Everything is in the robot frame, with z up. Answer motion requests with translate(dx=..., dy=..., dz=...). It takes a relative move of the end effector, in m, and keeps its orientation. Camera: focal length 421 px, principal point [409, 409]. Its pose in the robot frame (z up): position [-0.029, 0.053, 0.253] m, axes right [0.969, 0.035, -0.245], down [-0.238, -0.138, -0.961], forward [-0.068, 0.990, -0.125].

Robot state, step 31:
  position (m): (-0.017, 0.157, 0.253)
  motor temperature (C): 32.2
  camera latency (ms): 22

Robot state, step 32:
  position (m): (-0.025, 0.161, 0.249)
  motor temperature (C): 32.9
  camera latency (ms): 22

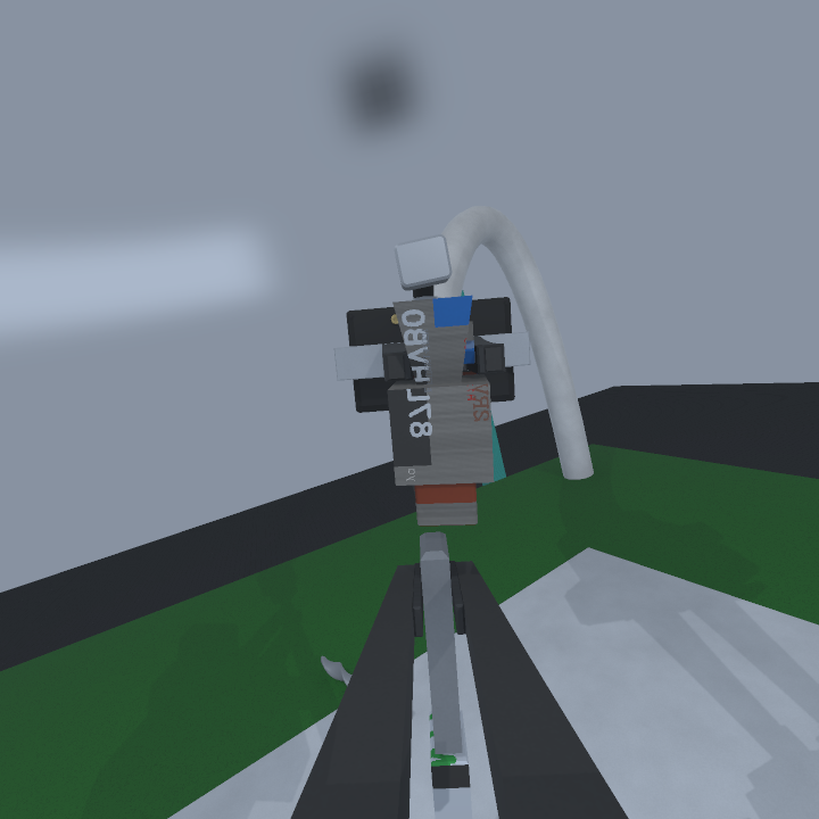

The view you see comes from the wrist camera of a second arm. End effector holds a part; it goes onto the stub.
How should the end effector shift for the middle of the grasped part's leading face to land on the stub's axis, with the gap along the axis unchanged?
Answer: translate(dx=-0.005, dy=0.000, dz=0.001)
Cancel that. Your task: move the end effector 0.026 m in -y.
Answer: translate(dx=0.000, dy=-0.026, dz=0.000)
